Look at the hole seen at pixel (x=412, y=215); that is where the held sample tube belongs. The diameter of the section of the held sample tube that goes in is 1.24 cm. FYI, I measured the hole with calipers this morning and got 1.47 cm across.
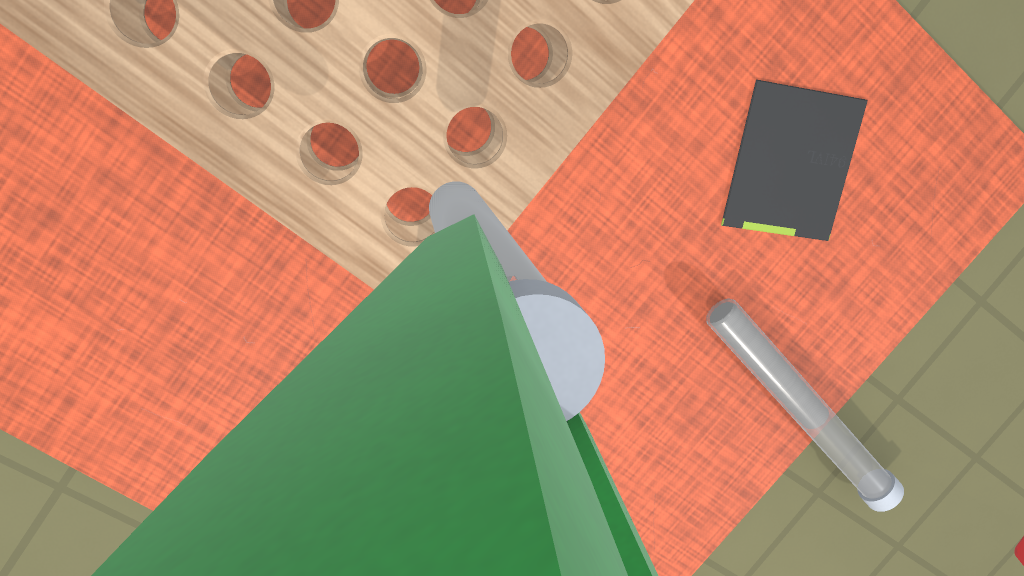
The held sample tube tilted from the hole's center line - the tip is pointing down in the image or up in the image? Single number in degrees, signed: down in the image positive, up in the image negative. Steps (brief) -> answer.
Tip at [455, 207]
10 mm back along its center line: [459, 214]
If it were straight, that would be at [458, 216]
The difference has a component of 1.6 px up in the image
At about 4.48 px/mm, that's 1.6 / 4.48 = 0.4 mm
Its tail end leans asin(0.4 / 10) = 2° that way, so its tip points down in the image
So: 2
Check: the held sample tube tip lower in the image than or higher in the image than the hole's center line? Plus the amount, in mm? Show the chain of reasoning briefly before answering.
Tip at [455, 207], hole at [412, 215]
Gap along the axis ≈ 23.7 mm
Pushed straight in, it lands at [449, 190]
Its miss has a component of 24.1 px up in the image
Scale that way ≈ 3.8 px/mm
Offset = 24.1 / 3.8 = 6.3 mm
So: Higher, 6.3 mm
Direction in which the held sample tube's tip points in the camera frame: [-0.15, -0.25, 0.96]
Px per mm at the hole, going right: 3.9
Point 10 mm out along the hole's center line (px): [413, 223]
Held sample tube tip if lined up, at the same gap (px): [414, 235]
